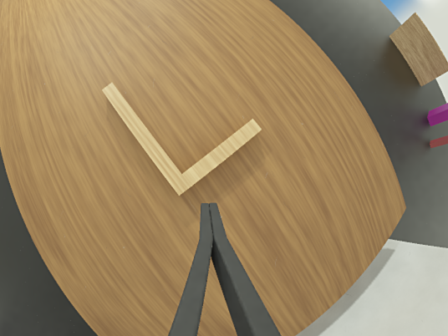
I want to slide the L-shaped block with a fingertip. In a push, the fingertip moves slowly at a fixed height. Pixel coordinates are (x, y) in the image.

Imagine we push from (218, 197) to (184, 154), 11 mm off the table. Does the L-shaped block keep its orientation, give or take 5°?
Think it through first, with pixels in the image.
In the image, it goes mostly up.
The center of mass is at (173, 141).
The push's line passes through the center of mass.
Pushing up, through the center of mass, slides it with almost no turn.
Answer: Yes.
